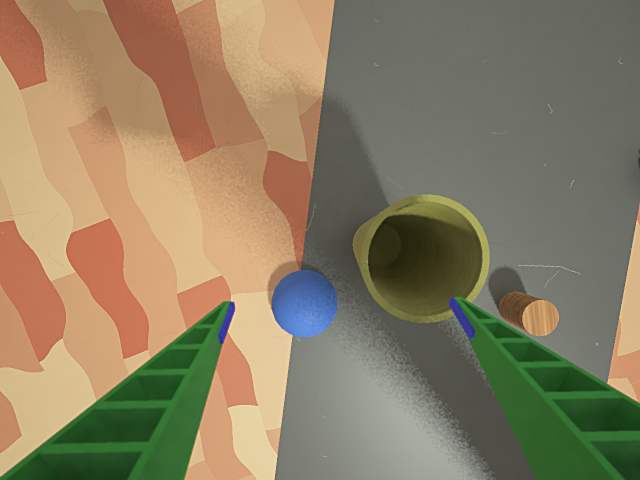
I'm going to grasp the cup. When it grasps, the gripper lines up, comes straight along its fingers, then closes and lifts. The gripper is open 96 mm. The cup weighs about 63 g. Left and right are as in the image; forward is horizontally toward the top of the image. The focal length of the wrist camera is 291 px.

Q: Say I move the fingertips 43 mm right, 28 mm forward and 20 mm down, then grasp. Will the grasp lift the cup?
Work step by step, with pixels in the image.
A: Open fingertips: (329, 239) and (515, 236)
Their height above the table: 108 mm
Way in: clear.
The fingers overlap it by 7 mm from their tips.
Width at the pads: 62 mm
Once gripped, the pads press on it about 10° from head-on.
Weight: about 63 g
Center of mass: (394, 249)
The pads can hold that.
Answer: Yes.

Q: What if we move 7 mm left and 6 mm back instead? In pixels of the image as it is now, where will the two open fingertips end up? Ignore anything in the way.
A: (218, 319) and (432, 315)

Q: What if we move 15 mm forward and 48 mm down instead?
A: (256, 258) and (414, 256)
